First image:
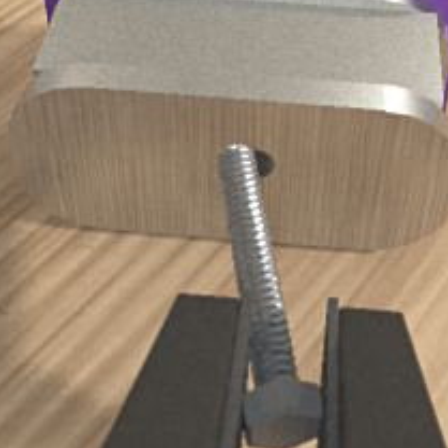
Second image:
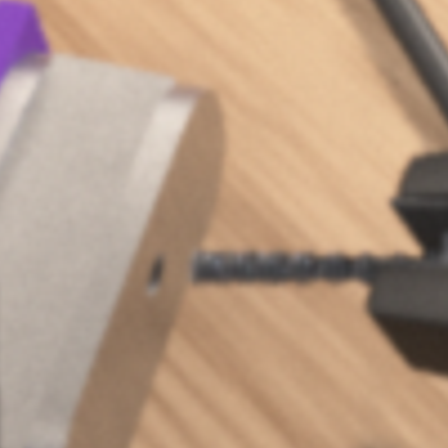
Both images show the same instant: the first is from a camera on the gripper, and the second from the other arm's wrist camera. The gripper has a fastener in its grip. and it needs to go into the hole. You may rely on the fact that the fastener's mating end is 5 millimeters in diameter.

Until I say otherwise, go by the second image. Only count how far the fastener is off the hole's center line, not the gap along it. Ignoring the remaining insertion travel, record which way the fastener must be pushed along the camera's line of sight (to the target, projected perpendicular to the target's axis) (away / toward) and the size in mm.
Away, 9.5 mm

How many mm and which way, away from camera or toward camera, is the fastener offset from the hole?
9.5 mm toward the camera.

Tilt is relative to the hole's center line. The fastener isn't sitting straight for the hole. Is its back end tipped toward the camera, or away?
Away

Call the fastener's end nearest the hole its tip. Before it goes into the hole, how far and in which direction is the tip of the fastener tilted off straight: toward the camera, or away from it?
5.7° toward the camera

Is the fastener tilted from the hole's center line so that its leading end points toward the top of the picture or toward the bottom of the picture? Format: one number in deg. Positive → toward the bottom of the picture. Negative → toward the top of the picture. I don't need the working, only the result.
12.6

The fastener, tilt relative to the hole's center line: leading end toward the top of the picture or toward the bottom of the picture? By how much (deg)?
12.6° down
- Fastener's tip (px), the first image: [235, 156]
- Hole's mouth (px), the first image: [254, 163]
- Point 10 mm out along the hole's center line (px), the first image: [247, 220]
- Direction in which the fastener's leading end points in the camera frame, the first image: [-0.16, -0.64, 0.75]
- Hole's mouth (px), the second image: [156, 273]
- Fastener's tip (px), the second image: [193, 267]
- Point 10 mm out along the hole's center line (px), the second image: [224, 290]
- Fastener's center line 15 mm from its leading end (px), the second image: [305, 268]
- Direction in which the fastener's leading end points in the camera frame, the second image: [-1.00, 0.01, 0.07]
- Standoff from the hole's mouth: 7.4 mm
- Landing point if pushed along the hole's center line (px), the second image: [141, 255]
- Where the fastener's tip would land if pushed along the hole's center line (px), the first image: [241, 115]
